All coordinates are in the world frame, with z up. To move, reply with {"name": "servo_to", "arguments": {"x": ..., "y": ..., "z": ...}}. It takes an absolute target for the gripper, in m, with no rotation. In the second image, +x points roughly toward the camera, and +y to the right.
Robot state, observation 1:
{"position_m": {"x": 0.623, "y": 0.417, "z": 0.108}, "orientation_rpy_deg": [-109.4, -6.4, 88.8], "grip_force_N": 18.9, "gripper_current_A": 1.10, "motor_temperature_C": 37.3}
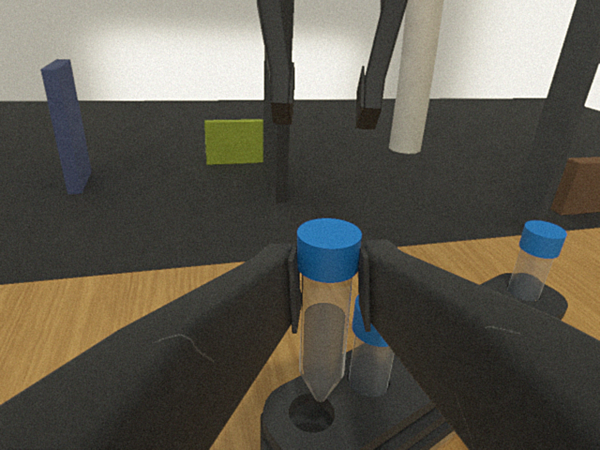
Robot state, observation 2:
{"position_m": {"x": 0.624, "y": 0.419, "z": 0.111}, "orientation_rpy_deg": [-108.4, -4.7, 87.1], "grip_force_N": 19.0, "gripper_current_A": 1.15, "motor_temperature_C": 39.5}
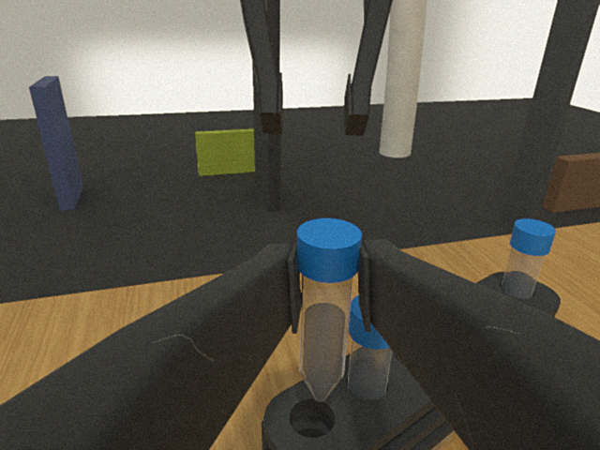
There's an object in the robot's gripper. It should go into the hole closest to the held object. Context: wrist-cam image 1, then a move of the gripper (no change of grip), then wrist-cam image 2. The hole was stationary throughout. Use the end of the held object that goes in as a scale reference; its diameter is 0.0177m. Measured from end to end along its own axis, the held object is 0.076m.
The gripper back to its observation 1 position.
{"name": "servo_to", "arguments": {"x": 0.623, "y": 0.417, "z": 0.108}}
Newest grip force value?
19.0 N
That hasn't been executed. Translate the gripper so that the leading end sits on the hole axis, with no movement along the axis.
{"name": "servo_to", "arguments": {"x": 0.626, "y": 0.416, "z": 0.111}}
